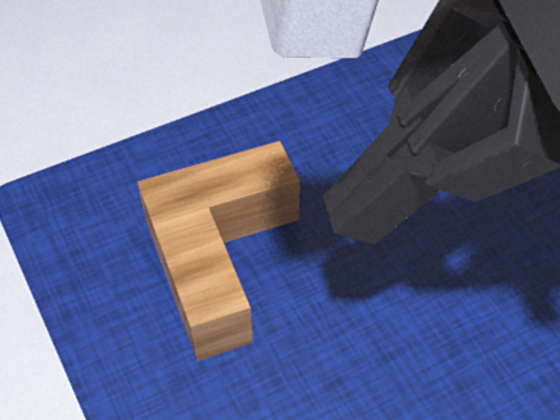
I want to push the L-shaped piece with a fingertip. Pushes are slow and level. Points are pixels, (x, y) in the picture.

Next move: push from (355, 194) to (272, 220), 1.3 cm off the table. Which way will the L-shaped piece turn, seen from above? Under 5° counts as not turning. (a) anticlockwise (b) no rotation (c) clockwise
b

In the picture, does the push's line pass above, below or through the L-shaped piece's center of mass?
Through it

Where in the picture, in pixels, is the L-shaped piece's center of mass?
(213, 236)

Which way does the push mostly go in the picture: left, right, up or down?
left
